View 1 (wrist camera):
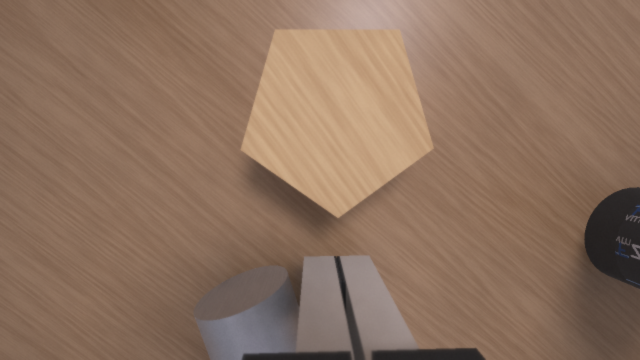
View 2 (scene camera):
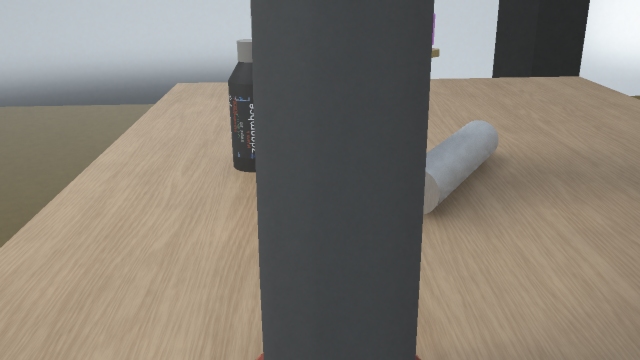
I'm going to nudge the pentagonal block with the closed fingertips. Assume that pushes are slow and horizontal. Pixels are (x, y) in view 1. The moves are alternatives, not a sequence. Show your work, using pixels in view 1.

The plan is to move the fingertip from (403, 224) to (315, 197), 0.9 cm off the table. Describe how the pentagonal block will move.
Center of mass: (334, 121)
Looking along the push, its line passes 3.6 cm left of the center of mass.
Pushing on the left turns it clockwise.
Answer: It slides, and turns clockwise by about 30° (seen from above).

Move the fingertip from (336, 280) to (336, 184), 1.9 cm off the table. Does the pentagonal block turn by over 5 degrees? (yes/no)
Center of mass: (334, 121)
The line of the push goes through the center of mass.
That leaves almost no lever to turn it.
Answer: no
